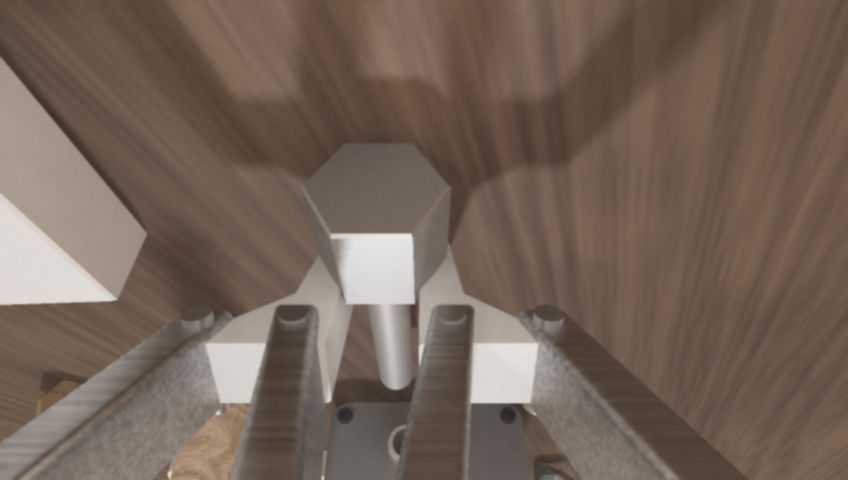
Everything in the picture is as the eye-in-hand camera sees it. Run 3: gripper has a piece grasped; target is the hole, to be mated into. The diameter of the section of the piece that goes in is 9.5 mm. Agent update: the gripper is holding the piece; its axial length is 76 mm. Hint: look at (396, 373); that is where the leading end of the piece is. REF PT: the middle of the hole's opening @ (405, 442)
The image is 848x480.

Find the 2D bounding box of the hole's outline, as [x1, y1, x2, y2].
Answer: [392, 428, 419, 456]
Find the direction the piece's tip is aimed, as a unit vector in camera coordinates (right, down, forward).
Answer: [0.00, 0.62, 0.78]
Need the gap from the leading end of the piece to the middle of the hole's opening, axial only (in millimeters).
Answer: 49.4
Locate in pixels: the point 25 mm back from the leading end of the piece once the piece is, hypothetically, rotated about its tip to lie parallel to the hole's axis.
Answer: (391, 333)
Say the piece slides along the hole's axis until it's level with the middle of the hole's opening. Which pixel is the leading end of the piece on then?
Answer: (403, 426)
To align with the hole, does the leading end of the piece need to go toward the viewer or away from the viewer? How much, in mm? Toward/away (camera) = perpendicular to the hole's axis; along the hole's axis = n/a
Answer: 5.8 mm toward
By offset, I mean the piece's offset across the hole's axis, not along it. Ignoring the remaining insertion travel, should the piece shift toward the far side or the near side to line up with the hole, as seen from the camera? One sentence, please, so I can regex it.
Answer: It should shift toward the near side.
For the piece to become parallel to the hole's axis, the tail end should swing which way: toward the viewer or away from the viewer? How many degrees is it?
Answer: 0°
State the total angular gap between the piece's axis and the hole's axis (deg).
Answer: 1
